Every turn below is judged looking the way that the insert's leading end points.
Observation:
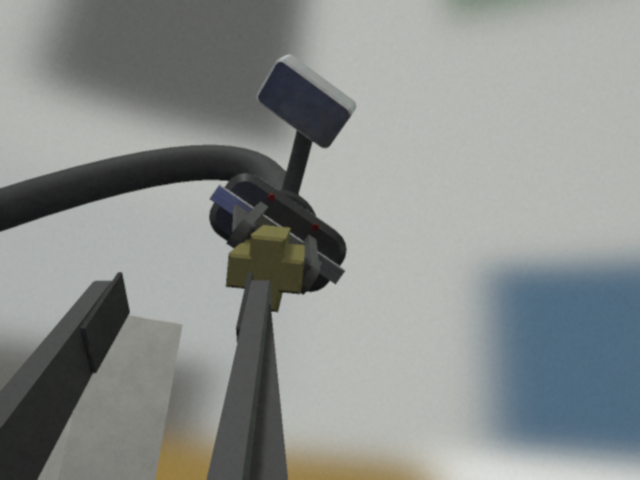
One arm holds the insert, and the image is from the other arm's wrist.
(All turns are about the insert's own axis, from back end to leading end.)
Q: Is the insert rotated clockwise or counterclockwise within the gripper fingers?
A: clockwise
